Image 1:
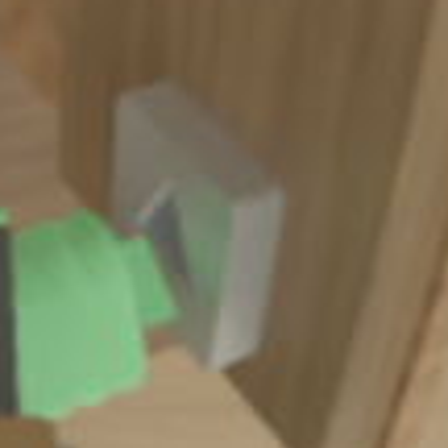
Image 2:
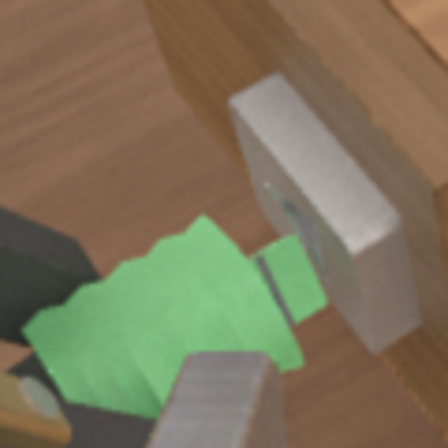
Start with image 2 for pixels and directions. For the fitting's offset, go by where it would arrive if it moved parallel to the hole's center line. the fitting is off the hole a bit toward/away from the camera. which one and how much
toward, 4.8 mm
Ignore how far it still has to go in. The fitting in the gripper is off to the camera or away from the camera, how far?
To the camera, 4.8 mm.
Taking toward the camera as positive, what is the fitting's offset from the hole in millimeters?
4.8 mm
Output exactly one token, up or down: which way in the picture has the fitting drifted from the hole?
down
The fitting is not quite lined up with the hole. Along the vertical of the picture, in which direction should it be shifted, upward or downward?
Upward
